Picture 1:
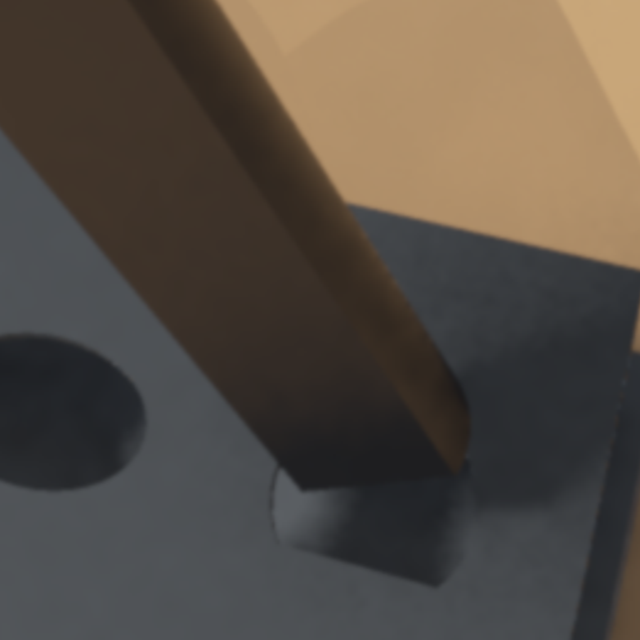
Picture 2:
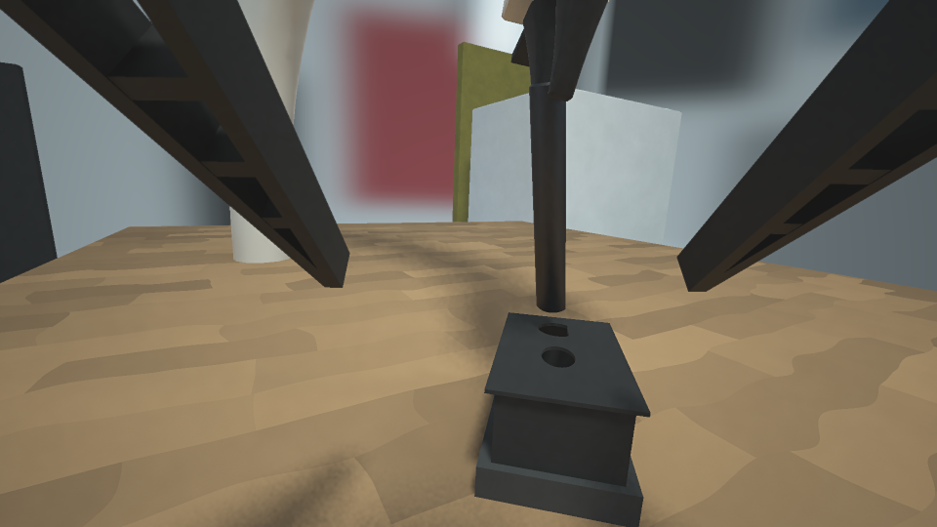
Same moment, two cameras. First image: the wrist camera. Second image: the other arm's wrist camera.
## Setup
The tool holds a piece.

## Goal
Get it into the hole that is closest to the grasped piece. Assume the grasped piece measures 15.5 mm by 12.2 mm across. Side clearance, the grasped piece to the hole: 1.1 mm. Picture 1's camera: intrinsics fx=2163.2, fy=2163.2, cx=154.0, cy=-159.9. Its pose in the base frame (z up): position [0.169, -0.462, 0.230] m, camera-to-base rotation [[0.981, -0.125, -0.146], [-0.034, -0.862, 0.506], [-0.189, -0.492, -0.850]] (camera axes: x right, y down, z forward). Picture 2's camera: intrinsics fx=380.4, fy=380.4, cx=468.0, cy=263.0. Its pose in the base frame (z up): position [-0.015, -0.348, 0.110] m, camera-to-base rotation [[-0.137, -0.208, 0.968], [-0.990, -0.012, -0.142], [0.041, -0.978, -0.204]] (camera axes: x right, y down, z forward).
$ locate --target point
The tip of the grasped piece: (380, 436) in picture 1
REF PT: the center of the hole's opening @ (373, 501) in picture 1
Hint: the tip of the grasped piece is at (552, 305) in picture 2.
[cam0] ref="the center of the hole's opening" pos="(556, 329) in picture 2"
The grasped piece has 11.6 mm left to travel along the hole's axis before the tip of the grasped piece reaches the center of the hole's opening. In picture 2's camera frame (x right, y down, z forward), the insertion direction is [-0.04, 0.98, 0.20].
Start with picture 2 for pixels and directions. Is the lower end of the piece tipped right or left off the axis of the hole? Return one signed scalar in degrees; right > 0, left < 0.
+5
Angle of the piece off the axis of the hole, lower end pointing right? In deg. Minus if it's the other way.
+5
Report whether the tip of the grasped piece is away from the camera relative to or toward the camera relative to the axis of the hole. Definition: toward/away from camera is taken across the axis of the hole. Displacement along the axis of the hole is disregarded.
away
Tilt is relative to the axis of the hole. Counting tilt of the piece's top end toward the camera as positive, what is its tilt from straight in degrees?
13°
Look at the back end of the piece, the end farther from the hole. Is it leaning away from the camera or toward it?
Toward it
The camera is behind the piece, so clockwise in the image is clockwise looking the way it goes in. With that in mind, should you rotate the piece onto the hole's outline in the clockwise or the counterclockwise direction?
Rotate it in the clockwise direction.
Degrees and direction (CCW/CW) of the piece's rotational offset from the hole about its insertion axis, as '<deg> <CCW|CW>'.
17 CCW
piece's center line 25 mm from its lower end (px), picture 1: (280, 298)
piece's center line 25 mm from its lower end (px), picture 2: (551, 258)
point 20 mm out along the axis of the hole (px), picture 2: (560, 290)
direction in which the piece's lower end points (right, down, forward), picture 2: [0.10, 0.91, 0.40]
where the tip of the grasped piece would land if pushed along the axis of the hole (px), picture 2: (550, 328)
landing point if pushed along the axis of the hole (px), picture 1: (394, 471)
